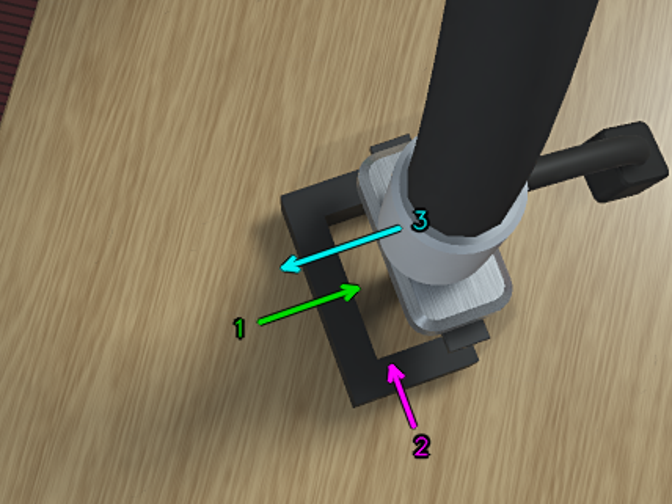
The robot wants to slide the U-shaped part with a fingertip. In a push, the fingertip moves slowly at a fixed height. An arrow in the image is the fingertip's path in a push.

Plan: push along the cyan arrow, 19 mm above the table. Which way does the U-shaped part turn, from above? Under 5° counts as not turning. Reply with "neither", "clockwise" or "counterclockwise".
counterclockwise
